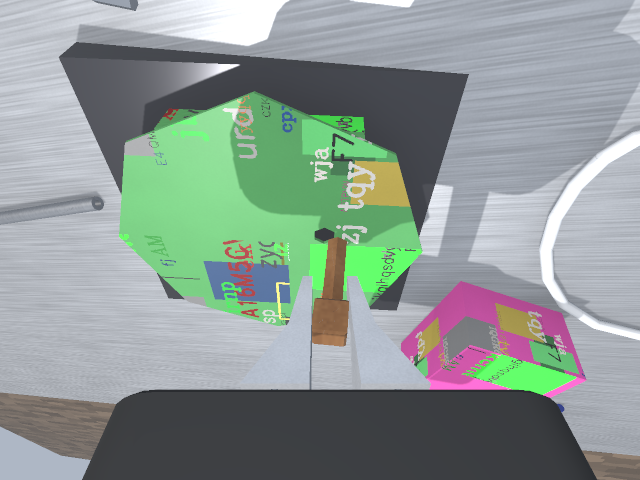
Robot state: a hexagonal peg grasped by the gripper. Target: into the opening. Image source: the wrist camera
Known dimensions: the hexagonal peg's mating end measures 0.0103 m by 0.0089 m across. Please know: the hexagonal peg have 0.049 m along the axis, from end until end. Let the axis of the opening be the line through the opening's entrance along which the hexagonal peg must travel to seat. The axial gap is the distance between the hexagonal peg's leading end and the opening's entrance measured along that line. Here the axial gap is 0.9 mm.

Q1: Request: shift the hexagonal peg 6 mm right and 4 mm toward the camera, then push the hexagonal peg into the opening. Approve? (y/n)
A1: No. That move goes the wrong way. Swing the hexagonal peg's tail end 3 degrees right and 9 degrees toward the camera, pivoting on its leading end. Move the hexagonal peg 6 mm left and 4 mm toward the camera. Then slide it straight in.

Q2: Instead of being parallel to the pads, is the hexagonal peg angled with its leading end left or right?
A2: Right
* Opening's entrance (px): (324, 235)
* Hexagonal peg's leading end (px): (337, 243)
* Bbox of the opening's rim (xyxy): [314, 228, 334, 243]
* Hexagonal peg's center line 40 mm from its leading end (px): (330, 320)
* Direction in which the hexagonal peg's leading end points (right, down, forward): [0.10, -0.80, 0.59]
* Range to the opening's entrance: 17.5 cm
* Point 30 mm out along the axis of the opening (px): (321, 285)
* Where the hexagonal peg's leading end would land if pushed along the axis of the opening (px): (337, 242)
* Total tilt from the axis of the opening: 9 degrees
